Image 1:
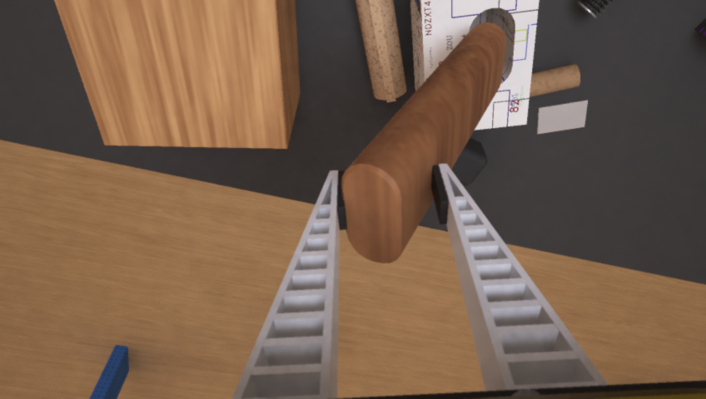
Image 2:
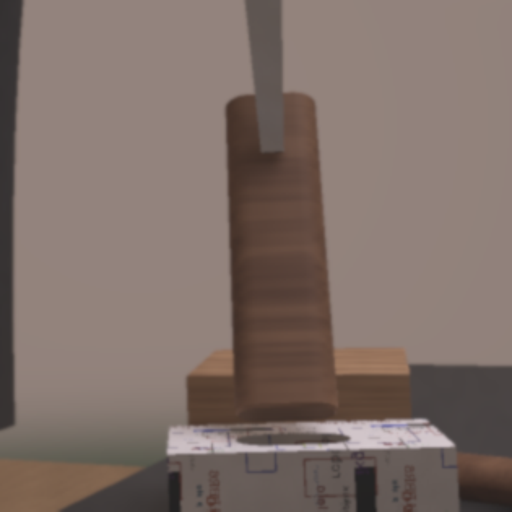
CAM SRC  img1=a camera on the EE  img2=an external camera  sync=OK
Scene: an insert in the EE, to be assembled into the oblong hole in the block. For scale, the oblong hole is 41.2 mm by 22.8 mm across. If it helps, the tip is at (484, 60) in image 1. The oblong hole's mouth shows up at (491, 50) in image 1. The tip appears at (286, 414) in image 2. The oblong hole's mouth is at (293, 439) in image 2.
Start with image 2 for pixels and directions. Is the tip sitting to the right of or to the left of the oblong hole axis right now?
Left
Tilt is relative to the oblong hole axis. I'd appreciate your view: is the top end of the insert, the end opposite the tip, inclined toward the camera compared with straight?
No
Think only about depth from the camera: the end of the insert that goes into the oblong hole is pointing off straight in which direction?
Toward the camera
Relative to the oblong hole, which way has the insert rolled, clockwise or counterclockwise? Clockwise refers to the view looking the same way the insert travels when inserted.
Clockwise
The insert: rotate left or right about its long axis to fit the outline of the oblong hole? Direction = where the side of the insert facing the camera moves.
Right
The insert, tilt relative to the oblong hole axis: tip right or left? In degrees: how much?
Right, 1°
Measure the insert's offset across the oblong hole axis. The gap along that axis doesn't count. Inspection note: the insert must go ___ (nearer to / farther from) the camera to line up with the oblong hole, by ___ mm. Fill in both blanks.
Nearer to, 5 mm
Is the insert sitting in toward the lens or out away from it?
out
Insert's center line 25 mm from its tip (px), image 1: (470, 80)
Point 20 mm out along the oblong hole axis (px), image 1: (500, 64)
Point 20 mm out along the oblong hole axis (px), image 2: (290, 382)
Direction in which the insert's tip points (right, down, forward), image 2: [-0.01, 0.86, -0.51]
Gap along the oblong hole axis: 8 mm
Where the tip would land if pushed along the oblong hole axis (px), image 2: (287, 436)
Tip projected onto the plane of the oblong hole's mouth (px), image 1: (481, 54)
